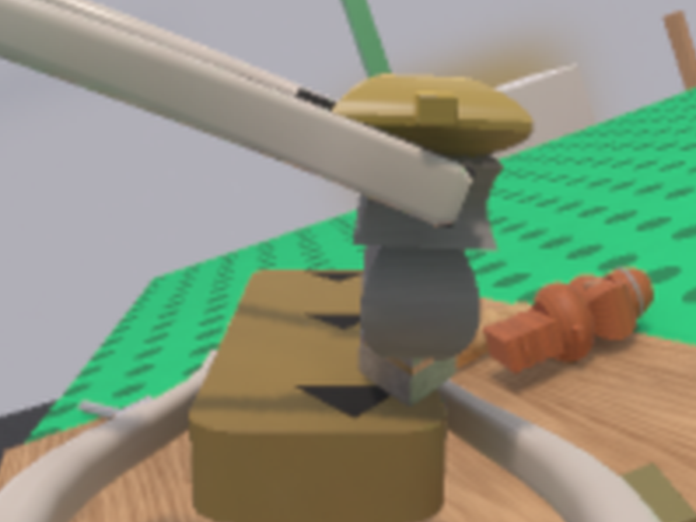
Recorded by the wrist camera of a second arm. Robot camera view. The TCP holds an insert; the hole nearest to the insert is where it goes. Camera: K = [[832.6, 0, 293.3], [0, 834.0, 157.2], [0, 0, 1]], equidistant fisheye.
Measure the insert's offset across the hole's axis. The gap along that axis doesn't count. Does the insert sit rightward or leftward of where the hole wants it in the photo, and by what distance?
Rightward, 9.3 mm

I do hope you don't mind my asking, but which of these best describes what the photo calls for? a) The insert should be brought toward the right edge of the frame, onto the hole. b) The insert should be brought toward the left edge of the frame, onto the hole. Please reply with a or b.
b

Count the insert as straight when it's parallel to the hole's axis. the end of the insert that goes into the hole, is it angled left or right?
left

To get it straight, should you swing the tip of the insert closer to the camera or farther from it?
closer

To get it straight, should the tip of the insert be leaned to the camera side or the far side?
Lean it 5° to the camera side.

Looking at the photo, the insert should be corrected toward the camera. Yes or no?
Yes
